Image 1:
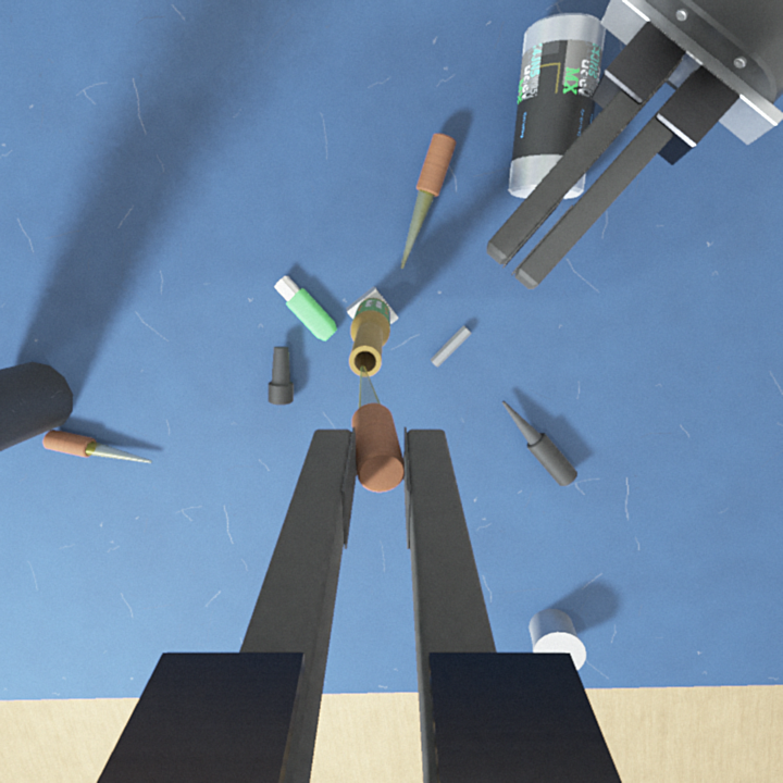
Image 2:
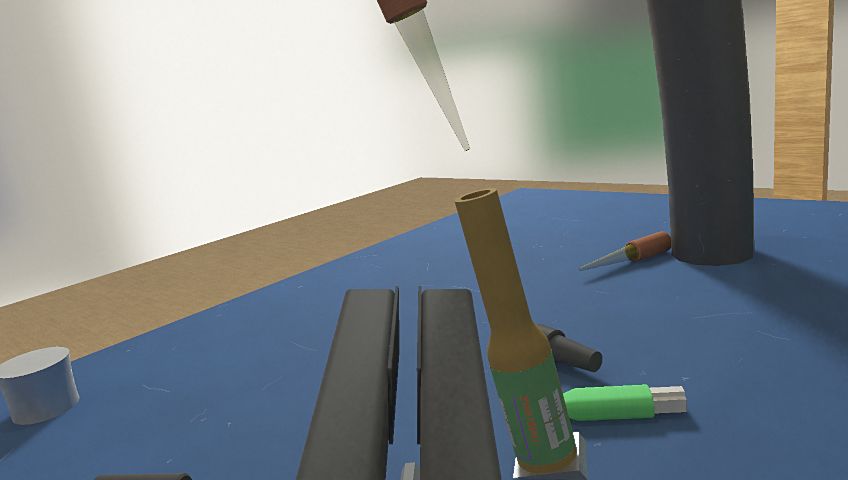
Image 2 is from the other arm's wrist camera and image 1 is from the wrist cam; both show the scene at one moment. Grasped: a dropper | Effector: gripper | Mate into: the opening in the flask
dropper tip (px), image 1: (362, 368)
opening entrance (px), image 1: (365, 361)
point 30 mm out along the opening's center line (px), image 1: (362, 380)
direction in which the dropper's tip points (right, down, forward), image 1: [-0.12, -0.43, 0.90]
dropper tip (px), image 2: (467, 150)
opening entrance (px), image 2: (475, 194)
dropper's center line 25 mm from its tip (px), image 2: (441, 89)
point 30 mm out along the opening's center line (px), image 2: (455, 121)
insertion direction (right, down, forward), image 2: [0.28, 0.93, 0.22]
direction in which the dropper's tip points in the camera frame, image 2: [0.42, 0.88, 0.22]
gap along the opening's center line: 18 mm
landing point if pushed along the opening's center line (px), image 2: (479, 194)
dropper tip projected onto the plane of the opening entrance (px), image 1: (364, 357)

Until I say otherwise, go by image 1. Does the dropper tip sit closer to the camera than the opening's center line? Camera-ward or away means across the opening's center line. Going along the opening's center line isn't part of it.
yes

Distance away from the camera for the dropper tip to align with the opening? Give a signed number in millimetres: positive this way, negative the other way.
2

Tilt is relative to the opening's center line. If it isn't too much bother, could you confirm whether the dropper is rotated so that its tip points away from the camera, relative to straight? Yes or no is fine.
No

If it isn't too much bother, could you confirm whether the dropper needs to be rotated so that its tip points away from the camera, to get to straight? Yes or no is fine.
Yes

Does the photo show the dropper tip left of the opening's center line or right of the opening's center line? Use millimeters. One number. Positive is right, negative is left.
-1

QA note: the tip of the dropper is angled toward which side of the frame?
Left

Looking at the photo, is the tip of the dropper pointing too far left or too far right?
It's pointing too far left.
